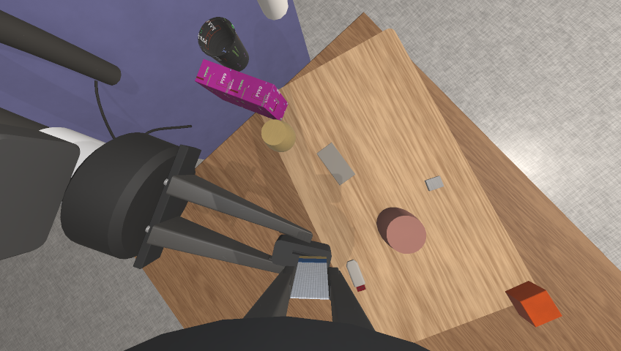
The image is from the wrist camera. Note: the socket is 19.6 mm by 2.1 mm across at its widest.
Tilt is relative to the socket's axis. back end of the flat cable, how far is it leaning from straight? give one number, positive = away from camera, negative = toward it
+2.6°
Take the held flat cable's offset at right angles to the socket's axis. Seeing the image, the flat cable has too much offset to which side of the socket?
The right
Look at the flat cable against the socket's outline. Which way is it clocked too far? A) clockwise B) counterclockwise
B
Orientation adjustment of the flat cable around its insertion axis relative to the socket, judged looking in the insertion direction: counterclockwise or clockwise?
clockwise
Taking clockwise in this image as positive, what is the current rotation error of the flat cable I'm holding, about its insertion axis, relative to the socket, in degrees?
-11.7°
